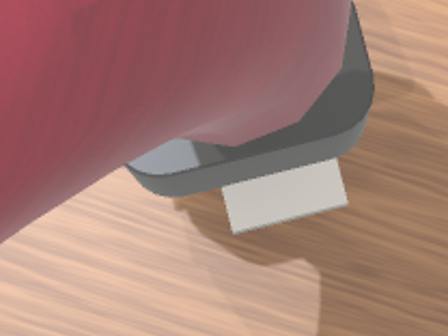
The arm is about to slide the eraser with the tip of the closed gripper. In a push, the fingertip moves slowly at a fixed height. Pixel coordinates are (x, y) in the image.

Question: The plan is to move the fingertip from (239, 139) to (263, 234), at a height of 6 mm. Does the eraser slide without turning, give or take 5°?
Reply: No.
